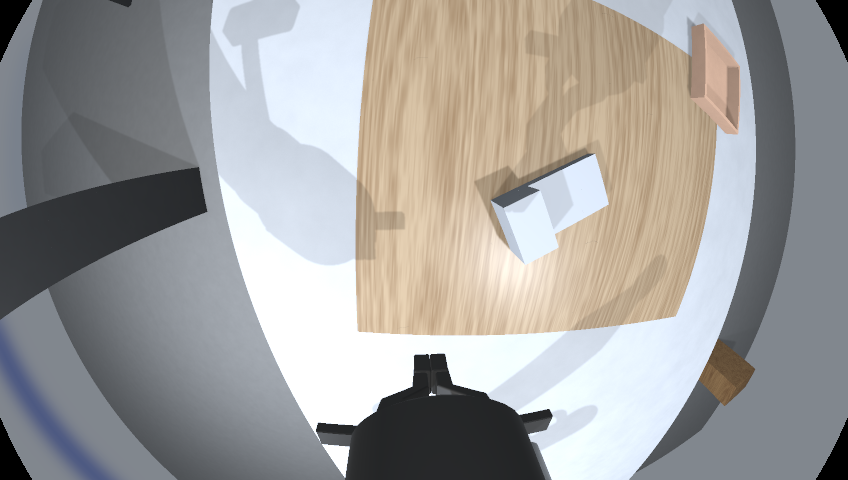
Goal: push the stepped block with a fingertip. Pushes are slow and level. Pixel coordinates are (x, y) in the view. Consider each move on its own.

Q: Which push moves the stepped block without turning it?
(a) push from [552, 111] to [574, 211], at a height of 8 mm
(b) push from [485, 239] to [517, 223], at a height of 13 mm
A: (b)

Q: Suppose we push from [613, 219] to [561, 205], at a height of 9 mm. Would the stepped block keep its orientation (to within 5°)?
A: No.

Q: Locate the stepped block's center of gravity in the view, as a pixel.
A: [544, 210]

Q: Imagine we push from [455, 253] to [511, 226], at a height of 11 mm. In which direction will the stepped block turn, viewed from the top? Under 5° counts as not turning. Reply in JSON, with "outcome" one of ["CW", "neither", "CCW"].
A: {"outcome": "neither"}

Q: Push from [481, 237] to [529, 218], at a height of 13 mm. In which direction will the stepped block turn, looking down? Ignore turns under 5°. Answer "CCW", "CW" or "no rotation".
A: no rotation

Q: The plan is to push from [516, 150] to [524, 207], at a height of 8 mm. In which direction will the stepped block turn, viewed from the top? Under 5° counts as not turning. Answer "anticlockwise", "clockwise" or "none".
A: anticlockwise

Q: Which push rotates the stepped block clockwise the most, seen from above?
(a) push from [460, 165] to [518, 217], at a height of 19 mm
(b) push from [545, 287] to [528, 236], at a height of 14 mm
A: (b)

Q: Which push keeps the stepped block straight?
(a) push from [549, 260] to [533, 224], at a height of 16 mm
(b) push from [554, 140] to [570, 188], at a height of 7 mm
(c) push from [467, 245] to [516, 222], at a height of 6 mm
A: (c)

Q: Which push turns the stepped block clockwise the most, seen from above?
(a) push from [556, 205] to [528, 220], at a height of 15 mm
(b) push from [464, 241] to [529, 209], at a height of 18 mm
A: (b)
